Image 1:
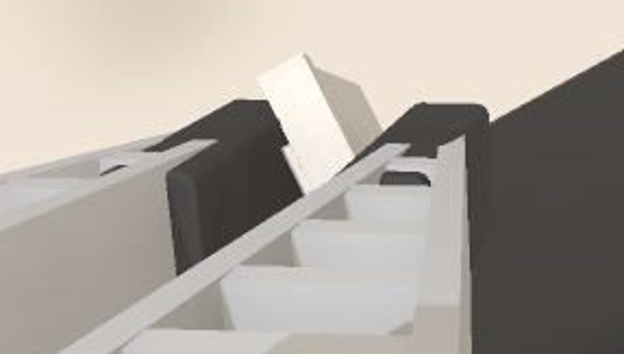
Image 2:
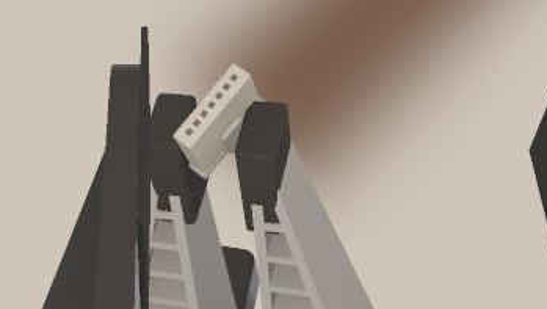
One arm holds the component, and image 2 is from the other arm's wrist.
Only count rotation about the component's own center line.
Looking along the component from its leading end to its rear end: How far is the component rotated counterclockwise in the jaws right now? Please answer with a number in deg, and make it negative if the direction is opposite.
-30
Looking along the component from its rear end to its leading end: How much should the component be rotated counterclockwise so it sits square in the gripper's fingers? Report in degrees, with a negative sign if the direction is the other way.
-30
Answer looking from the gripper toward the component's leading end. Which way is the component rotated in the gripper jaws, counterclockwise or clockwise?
counterclockwise
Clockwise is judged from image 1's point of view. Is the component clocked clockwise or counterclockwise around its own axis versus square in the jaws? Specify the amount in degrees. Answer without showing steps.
30° counterclockwise
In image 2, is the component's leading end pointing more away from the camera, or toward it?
toward
